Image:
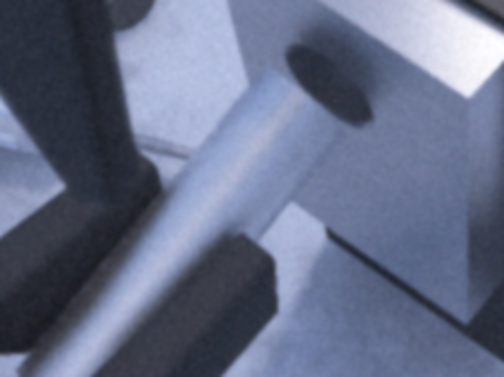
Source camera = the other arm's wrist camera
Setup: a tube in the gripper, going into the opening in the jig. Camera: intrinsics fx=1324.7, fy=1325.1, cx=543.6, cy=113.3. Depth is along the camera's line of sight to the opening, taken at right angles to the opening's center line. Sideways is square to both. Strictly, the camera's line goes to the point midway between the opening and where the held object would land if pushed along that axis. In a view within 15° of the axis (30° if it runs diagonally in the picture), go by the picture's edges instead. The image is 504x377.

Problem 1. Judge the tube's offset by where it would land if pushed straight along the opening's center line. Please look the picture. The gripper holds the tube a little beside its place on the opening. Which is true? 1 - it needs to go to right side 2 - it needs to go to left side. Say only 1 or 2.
1

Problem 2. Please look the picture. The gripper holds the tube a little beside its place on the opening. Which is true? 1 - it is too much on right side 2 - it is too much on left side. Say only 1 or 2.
2

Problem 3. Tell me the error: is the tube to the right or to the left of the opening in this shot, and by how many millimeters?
To the left, 1.4 millimeters

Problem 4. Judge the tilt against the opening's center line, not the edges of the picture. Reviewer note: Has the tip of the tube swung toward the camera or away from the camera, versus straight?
The tip has swung 16° toward the camera.

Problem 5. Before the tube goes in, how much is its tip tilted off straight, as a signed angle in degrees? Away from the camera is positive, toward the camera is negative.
-16°
